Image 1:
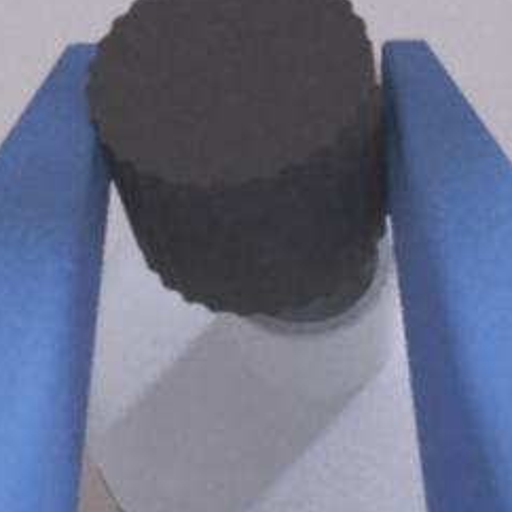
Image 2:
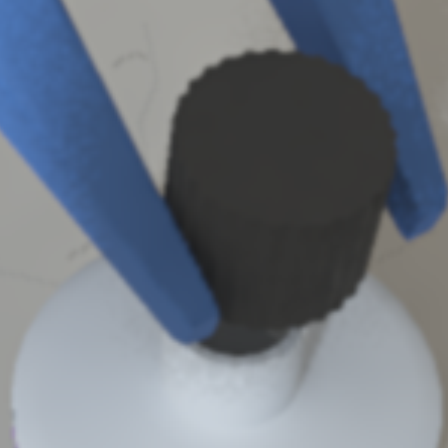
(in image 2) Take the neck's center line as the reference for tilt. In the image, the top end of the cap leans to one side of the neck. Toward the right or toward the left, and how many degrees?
Toward the right, 3°
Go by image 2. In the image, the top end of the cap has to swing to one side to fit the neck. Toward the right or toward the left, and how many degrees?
Toward the left, 3°
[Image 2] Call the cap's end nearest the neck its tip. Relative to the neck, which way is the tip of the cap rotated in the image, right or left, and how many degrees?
Left, 3 degrees
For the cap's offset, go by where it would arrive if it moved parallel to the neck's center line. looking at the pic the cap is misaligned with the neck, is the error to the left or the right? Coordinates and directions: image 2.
to the right
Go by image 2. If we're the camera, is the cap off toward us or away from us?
away from us
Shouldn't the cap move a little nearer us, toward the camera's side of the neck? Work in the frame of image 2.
Yes
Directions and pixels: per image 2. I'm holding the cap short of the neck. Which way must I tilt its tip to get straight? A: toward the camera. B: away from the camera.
A
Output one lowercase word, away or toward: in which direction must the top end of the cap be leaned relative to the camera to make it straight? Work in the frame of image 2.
away
